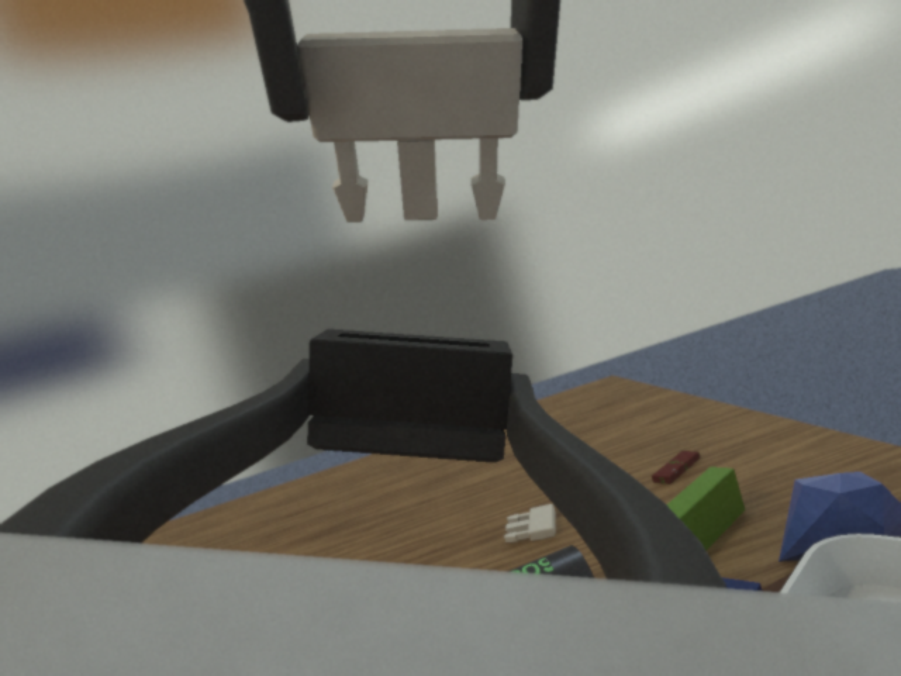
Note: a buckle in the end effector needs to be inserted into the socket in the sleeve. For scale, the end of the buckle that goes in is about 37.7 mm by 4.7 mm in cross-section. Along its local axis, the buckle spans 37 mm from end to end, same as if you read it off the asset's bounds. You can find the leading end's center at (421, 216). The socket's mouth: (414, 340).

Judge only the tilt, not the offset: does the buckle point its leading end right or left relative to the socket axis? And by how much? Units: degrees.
Right, 6.4°
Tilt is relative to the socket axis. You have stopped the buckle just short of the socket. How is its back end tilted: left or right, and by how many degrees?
Left, 6.4°
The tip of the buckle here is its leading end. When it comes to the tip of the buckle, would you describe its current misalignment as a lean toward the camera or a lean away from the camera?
Away
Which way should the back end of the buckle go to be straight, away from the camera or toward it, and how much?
Away from the camera, 29.3 degrees.
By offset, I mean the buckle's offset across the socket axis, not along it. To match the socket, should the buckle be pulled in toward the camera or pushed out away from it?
Pushed out
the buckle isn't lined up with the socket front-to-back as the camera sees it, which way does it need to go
back, away from the camera
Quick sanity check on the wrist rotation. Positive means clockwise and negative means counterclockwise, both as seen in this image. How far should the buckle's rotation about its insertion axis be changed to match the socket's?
1.6°
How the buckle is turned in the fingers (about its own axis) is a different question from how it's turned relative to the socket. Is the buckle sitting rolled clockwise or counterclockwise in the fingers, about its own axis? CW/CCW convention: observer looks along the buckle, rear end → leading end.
Clockwise
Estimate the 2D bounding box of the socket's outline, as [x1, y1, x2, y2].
[336, 332, 490, 347]
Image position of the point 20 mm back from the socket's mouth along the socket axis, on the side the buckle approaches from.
(418, 262)
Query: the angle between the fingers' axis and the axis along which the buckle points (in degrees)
0.0°
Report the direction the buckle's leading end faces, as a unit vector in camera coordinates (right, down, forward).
[0.03, 0.77, 0.63]
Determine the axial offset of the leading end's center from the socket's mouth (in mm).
31 mm
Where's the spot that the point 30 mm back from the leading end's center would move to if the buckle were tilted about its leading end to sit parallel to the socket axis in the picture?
(429, 76)
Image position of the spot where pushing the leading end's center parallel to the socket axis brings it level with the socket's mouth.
(413, 348)
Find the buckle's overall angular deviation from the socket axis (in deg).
29.9°
